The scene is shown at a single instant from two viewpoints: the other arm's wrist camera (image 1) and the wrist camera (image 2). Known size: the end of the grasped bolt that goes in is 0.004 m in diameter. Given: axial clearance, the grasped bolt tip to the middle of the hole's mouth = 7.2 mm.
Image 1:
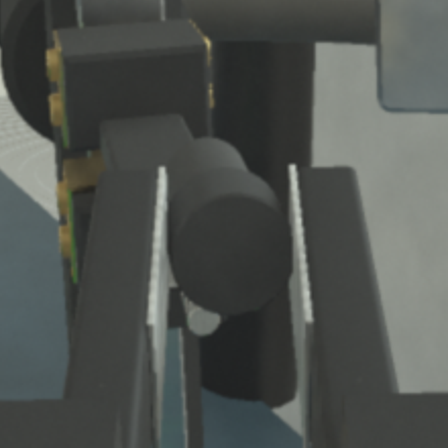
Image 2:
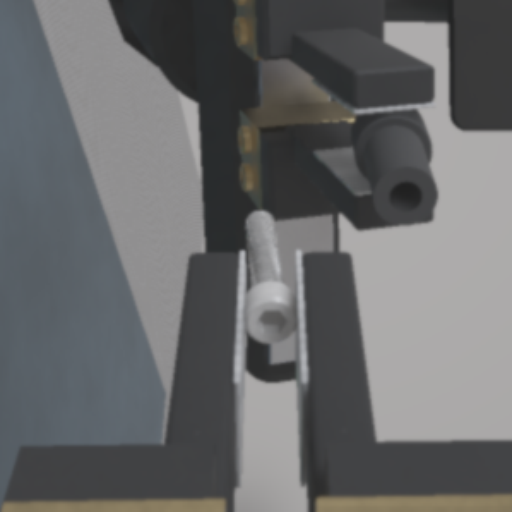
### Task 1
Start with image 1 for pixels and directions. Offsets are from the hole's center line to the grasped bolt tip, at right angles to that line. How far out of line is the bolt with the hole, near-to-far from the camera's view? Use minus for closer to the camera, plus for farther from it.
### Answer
+20.1 mm

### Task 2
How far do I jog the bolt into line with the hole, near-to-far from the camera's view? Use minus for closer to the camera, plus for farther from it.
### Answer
-20.1 mm

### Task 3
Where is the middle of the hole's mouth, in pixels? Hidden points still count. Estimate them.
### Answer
(205,177)

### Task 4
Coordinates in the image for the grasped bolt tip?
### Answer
(203,321)

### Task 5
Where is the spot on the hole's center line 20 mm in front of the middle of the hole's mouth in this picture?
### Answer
(187,128)

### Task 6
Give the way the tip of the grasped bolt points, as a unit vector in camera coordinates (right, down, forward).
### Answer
[0.14, 0.21, -0.97]

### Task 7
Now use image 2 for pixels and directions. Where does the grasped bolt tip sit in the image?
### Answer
(260,223)

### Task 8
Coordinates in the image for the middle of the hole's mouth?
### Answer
(405,196)

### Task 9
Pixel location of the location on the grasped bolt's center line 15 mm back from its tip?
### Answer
(266,279)

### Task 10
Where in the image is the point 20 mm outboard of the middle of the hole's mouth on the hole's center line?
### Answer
(425,266)

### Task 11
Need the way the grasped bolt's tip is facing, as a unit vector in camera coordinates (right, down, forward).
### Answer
[-0.10, -0.35, 0.93]

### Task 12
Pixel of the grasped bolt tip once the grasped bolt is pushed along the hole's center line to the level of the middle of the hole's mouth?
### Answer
(260,199)

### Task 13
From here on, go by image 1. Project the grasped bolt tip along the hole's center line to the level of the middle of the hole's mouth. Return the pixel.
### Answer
(210,347)

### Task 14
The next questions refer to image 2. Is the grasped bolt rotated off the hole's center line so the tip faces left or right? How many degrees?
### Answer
3.6° left

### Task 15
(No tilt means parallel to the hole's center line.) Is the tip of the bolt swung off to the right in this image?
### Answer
No.
